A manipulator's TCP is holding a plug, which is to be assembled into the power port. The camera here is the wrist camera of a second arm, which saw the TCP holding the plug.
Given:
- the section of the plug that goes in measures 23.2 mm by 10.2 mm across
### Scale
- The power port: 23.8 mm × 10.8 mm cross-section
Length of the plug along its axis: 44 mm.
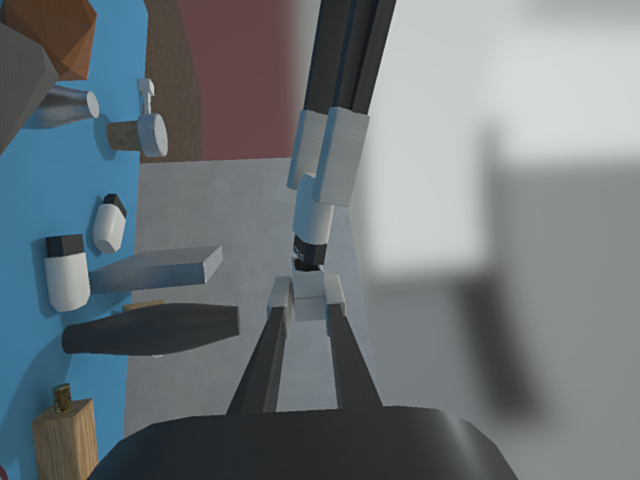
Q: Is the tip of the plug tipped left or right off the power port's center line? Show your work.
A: Tip at (306, 256)
20 mm back along its center line: (311, 221)
If it were straight, that would be at (304, 220)
The difference has a component of 6.8 px right
At about 1.91 px/mm, that's 6.8 / 1.91 = 3.6 mm
Its rear end leans asin(3.6 / 20) = 10° that way, so its tip points left
Final answer: Left

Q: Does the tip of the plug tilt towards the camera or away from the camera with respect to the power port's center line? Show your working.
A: If it were straight, the plug would be seen about 73° from end-on
It's seen about 69° from end-on
Its rear end leans 73 - 69 = 4° towards the camera, so its tip points away from the camera
Final answer: Away

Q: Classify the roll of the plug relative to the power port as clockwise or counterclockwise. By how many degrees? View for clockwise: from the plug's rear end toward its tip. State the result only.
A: Counterclockwise, 17°

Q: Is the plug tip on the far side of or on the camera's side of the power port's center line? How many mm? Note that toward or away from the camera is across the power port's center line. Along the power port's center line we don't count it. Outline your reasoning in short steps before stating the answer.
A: Tip at (306, 256), power port at (305, 263)
Gap along the axis ≈ 3.1 mm
Pushed straight in, it lands at (306, 262)
Its miss has a component of 1.5 px away from the camera
Scale that way ≈ 0.59 px/mm
Offset = 1.5 / 0.59 = 2.5 mm
Final answer: Far side, 2.5 mm

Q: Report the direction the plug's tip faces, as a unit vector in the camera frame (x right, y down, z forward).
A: [-0.15, 0.94, 0.31]

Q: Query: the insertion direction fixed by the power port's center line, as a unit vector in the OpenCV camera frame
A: [0.03, 0.97, 0.26]

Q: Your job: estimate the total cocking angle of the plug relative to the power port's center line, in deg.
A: 11°
